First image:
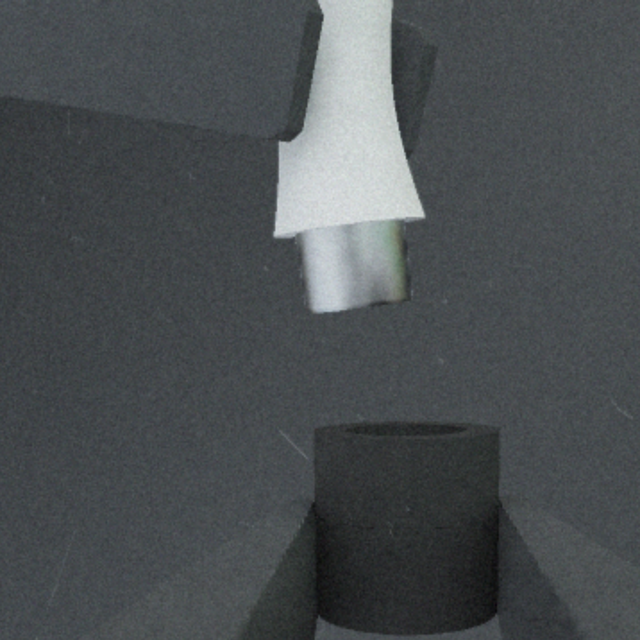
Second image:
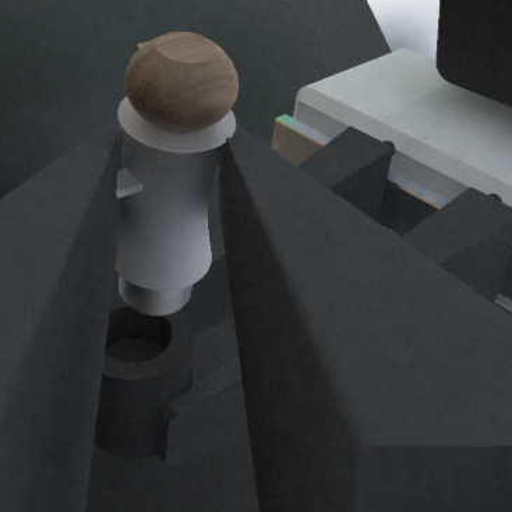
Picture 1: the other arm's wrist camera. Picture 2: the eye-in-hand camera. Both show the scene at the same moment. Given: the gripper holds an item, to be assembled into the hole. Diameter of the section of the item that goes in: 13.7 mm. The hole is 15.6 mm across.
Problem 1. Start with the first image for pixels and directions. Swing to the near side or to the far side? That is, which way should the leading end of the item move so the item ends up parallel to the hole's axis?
near side
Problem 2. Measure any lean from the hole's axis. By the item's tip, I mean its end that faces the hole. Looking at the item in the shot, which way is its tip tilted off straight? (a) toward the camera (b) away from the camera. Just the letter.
b
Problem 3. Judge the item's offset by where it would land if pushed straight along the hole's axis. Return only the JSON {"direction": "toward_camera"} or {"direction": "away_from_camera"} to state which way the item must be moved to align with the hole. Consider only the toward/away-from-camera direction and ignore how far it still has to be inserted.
{"direction": "away_from_camera"}
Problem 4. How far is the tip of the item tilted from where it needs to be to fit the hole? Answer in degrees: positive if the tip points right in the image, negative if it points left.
+7°
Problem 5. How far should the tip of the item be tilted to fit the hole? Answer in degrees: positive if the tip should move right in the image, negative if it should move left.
-7°
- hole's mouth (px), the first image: [406, 429]
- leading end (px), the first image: [359, 306]
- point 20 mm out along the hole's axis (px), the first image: [406, 269]
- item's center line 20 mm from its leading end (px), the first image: [338, 139]
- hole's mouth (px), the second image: [133, 333]
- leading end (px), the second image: [154, 289]
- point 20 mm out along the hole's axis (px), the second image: [130, 257]
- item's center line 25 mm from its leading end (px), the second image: [167, 186]
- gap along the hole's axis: 1.55 cm
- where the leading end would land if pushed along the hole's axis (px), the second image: [155, 347]
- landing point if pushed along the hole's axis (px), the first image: [360, 430]
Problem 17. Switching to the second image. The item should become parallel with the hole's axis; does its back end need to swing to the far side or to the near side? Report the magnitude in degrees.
far side, 4 degrees
